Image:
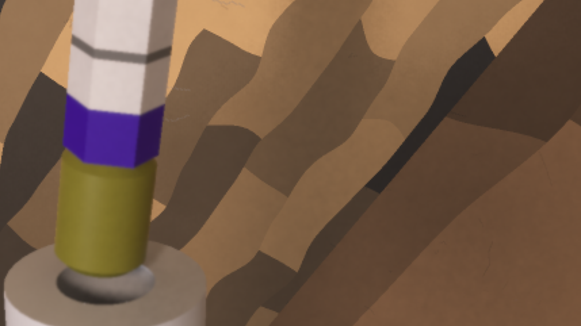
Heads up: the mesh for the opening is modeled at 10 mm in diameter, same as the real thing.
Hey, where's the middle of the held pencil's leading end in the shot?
[99, 260]
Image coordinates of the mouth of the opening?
[105, 280]
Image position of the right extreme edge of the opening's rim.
[155, 279]
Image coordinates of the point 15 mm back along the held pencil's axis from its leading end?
[113, 121]
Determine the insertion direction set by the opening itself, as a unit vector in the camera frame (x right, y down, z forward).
[-0.02, 0.91, 0.42]
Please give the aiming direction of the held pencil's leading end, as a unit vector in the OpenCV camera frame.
[-0.12, 0.90, 0.41]
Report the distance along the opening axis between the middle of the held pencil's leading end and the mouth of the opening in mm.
1.6 mm
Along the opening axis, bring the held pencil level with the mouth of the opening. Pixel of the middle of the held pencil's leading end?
[99, 274]
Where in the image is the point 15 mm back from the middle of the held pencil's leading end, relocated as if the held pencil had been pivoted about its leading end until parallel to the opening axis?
[97, 120]
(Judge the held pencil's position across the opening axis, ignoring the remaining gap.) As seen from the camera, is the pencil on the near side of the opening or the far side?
far
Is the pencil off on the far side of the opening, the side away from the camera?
Yes
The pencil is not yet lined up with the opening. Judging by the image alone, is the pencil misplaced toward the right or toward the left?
Toward the left
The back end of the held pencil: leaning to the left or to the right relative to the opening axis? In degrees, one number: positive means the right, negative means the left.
6.1
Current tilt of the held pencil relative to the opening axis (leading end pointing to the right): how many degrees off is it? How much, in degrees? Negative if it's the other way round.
-6.1
